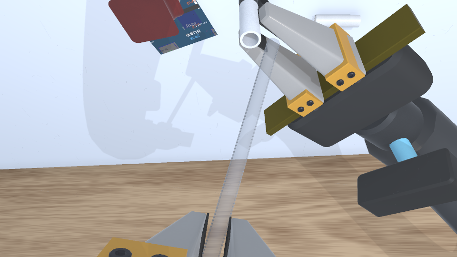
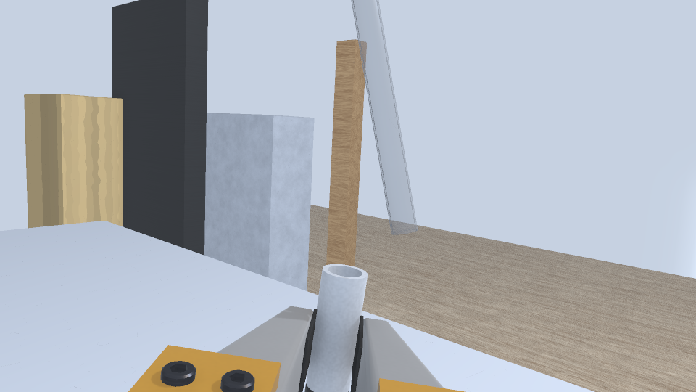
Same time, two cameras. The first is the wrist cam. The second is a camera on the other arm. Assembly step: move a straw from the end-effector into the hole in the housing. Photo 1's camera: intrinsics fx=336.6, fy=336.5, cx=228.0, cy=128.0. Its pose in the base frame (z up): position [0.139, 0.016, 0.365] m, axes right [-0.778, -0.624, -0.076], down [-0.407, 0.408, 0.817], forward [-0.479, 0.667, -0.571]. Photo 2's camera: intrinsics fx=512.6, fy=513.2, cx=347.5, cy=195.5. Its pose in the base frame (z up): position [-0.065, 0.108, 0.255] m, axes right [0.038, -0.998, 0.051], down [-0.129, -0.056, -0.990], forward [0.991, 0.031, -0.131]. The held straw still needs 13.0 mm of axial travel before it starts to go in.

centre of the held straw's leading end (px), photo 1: x=273, y=42
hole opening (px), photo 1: x=250, y=39
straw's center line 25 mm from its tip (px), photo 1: x=261, y=81
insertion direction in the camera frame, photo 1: [0.00, -0.78, 0.62]
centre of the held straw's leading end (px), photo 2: x=404, y=232
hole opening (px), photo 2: x=345, y=271
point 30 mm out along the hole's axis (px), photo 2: x=362, y=154
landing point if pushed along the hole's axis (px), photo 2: x=396, y=283
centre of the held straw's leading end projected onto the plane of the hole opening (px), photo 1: x=271, y=27
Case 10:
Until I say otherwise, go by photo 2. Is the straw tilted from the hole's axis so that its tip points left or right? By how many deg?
19° right
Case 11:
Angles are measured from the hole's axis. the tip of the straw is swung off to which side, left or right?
right
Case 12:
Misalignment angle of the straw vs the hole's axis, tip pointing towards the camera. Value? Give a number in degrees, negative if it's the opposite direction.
5
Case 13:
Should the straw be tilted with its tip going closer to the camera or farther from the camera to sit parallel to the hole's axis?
farther
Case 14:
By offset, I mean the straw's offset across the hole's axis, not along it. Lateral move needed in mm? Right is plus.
-13.0 mm
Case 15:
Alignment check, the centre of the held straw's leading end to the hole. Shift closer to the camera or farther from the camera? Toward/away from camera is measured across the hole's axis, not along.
farther
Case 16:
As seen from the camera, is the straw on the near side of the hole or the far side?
near
